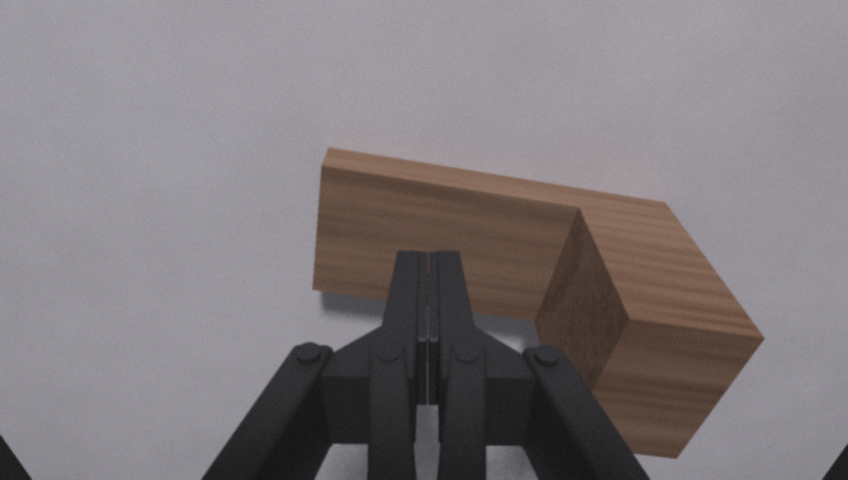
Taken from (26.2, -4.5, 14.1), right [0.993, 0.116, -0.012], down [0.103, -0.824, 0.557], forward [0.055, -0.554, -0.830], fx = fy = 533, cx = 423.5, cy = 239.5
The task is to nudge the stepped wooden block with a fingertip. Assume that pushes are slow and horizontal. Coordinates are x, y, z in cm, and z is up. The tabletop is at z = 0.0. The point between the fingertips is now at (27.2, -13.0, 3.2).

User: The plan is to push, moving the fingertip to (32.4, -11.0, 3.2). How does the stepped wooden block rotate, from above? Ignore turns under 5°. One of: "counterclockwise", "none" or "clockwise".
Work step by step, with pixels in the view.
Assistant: The push goes from (428, 282) to (651, 240).
In the view, it goes mostly right.
The center of mass is at (555, 286). Projected to the push's height, it's at (562, 311).
The push's line passes above the center of mass.
Pushing right, above the center of mass, turns it clockwise.
Answer: clockwise
